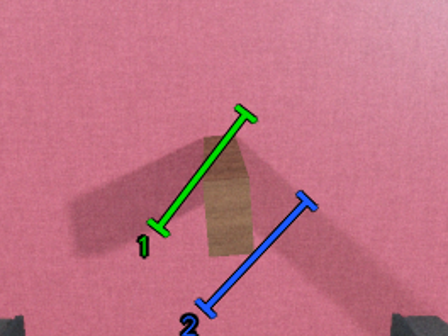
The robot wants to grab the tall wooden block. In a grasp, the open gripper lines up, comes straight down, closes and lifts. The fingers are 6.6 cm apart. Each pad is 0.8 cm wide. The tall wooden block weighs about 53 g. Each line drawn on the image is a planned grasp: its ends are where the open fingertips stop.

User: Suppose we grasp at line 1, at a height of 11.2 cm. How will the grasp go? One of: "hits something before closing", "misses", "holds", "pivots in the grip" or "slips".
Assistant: slips
